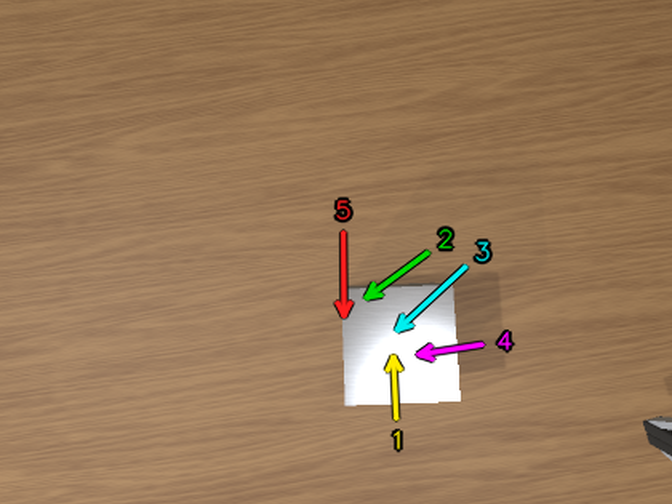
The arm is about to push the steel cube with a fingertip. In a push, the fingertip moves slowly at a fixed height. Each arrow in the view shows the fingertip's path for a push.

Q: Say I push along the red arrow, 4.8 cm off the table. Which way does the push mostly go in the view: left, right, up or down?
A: down

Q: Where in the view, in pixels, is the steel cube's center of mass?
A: [394, 336]

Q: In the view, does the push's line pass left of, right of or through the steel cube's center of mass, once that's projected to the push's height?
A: Left of it

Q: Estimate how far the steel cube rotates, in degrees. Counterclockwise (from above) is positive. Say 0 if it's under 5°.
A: 21
